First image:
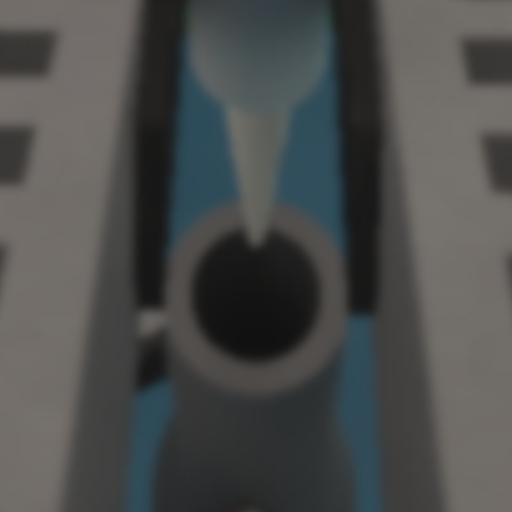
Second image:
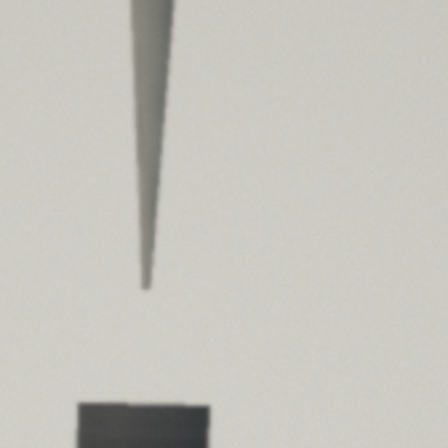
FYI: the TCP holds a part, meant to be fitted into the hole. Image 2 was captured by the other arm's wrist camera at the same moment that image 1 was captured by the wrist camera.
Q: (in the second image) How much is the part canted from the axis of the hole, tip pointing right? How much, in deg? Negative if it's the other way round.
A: 0.0
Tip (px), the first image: [256, 237]
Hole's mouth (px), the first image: [255, 293]
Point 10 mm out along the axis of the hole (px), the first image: [256, 251]
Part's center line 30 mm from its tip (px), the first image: [258, 75]
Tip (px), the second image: [146, 289]
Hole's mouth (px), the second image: [143, 404]
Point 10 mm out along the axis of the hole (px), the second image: [145, 315]
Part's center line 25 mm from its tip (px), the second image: [151, 60]
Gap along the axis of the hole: 13 mm
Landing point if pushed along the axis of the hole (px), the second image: [143, 404]
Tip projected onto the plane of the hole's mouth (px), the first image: [255, 293]

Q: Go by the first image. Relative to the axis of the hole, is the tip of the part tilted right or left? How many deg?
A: 0.0°
